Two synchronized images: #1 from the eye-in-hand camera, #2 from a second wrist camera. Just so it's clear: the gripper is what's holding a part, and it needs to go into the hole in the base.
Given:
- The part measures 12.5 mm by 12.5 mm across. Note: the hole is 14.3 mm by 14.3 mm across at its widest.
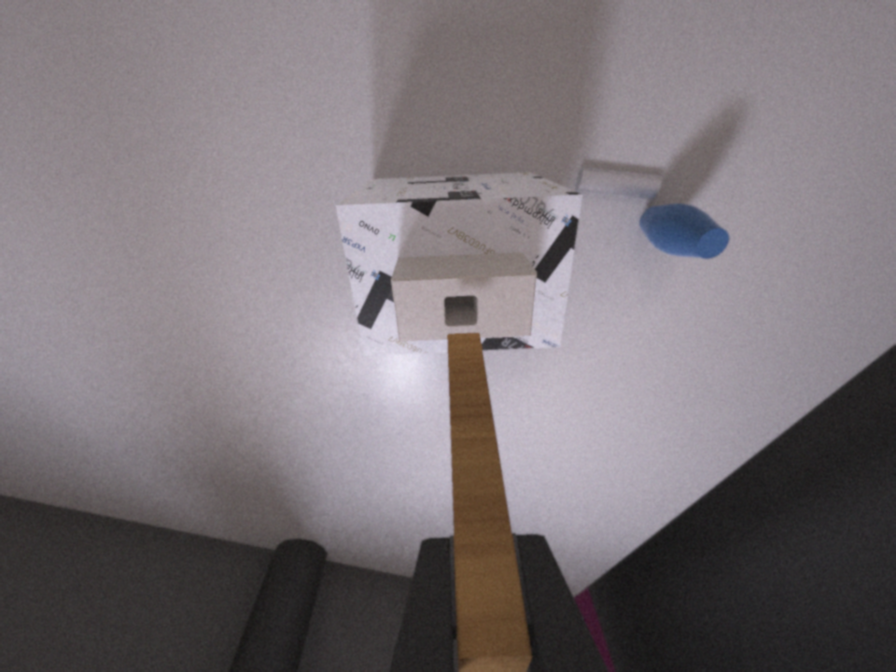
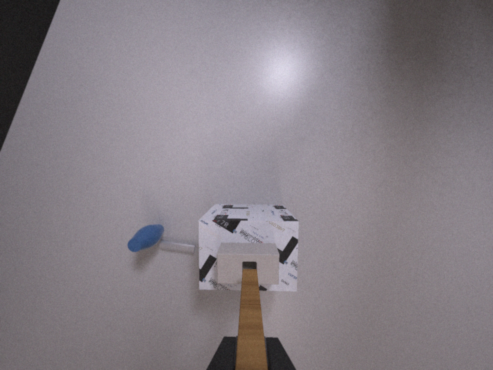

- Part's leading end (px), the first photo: (463,346)
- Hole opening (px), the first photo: (461,311)
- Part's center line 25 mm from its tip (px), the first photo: (468,392)
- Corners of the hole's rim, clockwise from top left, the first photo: (444,296), (477,295), (477,324), (445,326)
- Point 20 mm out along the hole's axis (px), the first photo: (463,334)
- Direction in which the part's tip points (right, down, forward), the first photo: [-0.02, -0.59, 0.81]
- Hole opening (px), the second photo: (249,268)
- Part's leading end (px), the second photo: (249,276)
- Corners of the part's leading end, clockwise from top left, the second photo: (242,269), (257,269), (256,283), (242,283)
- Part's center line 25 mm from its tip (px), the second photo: (249,291)
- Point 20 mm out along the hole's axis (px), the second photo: (249,280)
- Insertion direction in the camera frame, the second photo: [0.02, -0.08, 1.00]
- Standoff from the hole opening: 21.5 mm
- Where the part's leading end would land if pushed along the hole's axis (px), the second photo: (249,264)
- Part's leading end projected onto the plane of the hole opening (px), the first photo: (460,320)

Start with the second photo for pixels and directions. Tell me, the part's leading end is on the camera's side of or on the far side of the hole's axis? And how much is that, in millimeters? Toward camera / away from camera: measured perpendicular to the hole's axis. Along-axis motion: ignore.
4.5 mm to the camera's side

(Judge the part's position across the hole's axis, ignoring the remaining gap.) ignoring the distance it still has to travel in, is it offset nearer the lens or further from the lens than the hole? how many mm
nearer the lens, 4.5 mm

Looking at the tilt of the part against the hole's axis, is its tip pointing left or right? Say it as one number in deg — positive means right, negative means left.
0

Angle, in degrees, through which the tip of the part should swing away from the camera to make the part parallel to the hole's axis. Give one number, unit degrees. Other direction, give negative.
-6

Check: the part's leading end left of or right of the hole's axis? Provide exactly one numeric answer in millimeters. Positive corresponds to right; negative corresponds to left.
0.3
